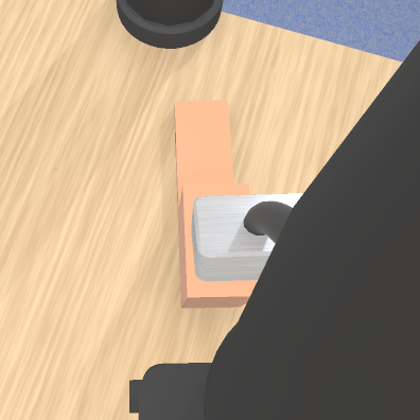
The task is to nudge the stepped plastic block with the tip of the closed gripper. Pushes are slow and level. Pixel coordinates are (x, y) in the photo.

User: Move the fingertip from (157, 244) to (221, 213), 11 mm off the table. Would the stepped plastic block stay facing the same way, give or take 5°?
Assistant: No.

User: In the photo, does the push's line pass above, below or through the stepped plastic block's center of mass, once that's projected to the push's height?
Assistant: Above it
